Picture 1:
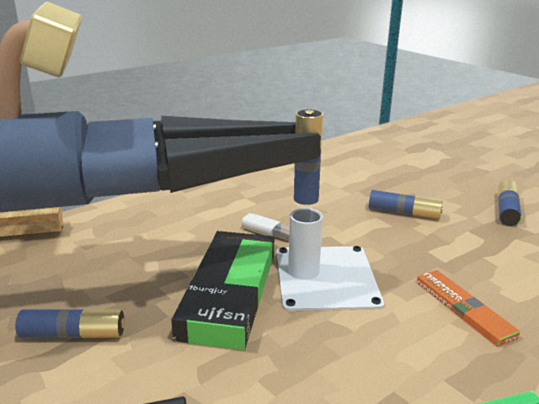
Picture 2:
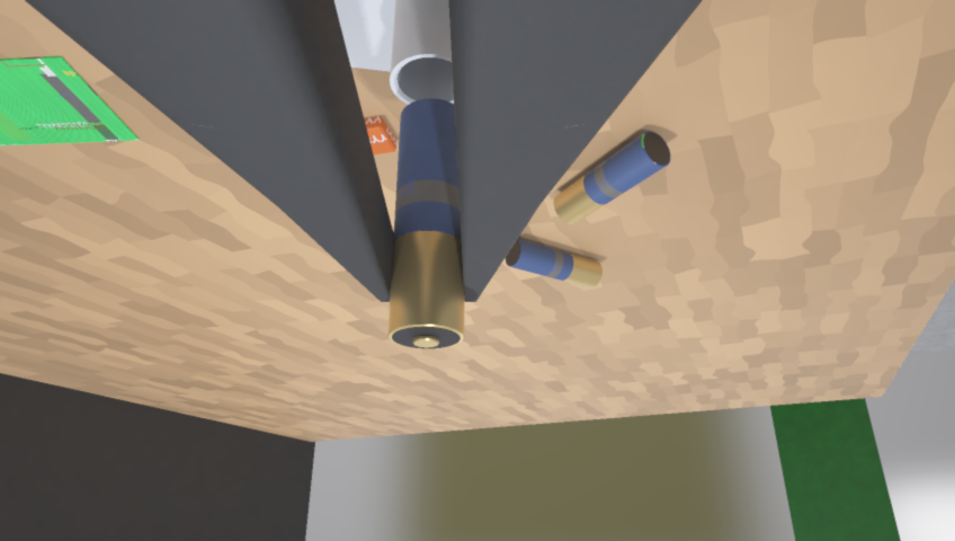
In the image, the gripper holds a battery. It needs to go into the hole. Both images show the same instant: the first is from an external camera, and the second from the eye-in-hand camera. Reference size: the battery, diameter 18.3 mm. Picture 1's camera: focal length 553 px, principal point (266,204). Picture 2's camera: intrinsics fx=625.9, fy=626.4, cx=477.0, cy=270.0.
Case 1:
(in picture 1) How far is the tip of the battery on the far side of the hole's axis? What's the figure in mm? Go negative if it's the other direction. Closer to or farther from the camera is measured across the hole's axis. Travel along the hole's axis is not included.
0.5
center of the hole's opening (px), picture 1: (306,215)
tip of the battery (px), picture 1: (306,199)
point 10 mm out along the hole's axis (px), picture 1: (306,203)
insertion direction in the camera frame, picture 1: [-0.01, 0.89, 0.45]
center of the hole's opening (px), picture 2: (431,84)
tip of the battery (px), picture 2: (432,118)
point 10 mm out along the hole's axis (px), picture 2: (430,112)
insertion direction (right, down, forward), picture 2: [0.00, -0.91, 0.40]
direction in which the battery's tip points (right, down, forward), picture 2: [0.00, -0.91, 0.41]
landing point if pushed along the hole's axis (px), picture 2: (434,83)
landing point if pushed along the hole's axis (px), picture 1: (305,215)
